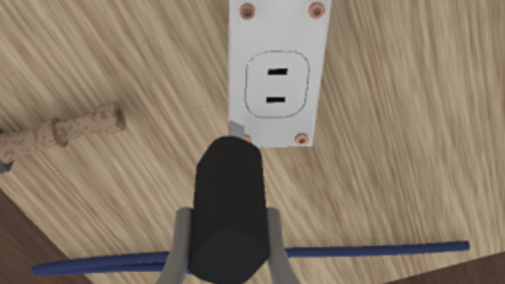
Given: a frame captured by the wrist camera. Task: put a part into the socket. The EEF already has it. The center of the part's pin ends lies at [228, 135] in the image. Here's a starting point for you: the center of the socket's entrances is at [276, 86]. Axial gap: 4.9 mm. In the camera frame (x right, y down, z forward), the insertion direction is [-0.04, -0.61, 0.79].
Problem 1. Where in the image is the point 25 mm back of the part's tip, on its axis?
[228, 175]
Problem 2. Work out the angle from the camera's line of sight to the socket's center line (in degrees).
32 deg
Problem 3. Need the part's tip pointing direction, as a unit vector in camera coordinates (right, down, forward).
[0.00, -0.60, 0.80]
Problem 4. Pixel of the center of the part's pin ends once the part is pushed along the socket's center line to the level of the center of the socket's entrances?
[228, 128]
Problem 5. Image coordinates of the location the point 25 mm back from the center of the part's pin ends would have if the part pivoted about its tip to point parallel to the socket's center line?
[231, 176]
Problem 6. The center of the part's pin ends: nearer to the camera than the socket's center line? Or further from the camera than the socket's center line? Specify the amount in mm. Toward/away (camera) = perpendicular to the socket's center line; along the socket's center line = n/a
further, 16.8 mm
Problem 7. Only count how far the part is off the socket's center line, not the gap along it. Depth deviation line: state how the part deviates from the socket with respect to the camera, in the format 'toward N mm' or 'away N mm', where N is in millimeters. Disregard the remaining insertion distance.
away 16.8 mm
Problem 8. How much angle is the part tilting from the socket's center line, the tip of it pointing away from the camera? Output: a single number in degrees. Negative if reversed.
1
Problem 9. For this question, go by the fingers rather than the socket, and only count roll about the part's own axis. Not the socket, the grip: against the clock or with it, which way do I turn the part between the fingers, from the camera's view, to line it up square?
against
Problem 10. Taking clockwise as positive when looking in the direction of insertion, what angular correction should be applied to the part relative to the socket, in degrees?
-29°
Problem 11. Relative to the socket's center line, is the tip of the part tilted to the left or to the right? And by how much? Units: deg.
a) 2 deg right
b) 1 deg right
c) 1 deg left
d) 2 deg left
a
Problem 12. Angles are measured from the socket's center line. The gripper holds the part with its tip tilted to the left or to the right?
The tip is tilted to the right.
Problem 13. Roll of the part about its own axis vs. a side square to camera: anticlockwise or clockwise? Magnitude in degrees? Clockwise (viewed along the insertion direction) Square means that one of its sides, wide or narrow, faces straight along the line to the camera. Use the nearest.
clockwise, 29 deg
